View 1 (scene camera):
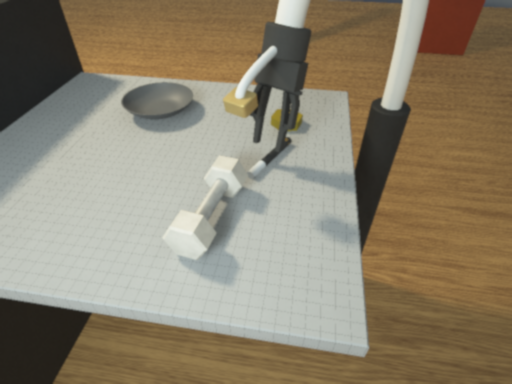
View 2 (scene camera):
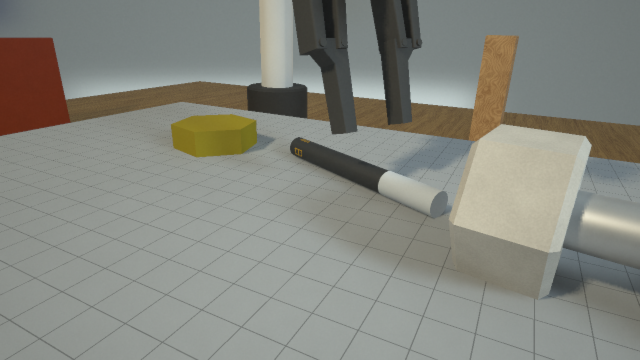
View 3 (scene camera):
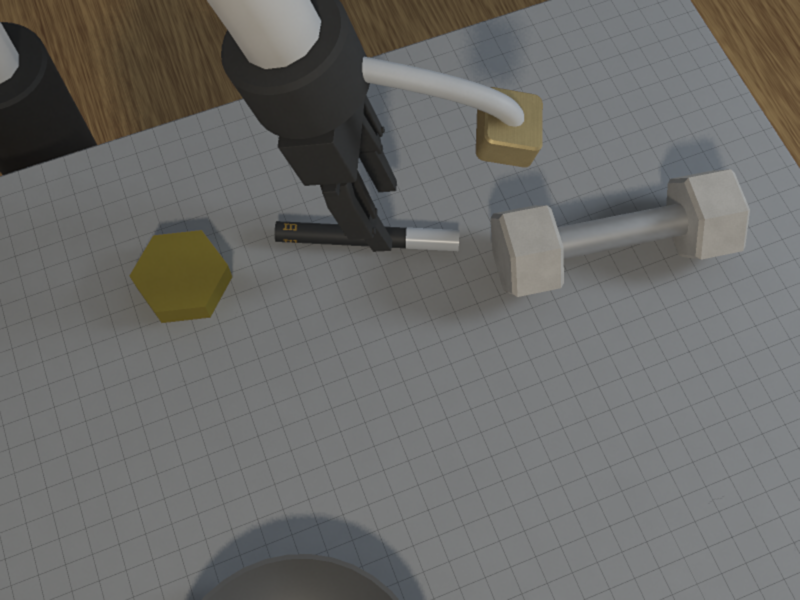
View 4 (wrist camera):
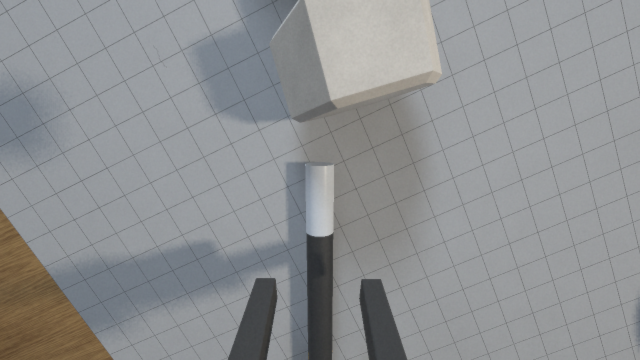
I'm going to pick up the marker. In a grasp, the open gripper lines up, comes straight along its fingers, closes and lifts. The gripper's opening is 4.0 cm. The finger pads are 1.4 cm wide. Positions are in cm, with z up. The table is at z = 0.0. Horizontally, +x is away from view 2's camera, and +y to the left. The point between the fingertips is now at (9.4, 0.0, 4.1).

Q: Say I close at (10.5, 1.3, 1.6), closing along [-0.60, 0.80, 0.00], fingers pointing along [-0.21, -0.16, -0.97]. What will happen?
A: It slips out as the fingers close.
